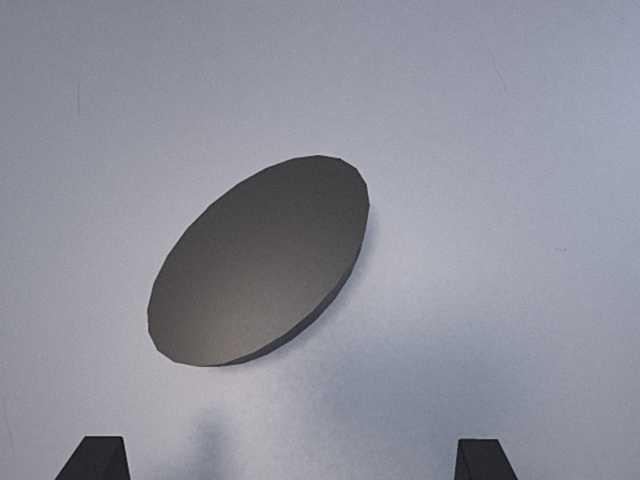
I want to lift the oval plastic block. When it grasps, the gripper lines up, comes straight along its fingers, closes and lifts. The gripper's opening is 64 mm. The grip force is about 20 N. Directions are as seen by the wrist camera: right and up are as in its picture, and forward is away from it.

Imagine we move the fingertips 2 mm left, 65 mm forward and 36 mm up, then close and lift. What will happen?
A finger hits the oval plastic block on the way in.

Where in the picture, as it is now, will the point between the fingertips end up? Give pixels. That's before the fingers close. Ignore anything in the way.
(296, 264)

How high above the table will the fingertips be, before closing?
13 mm
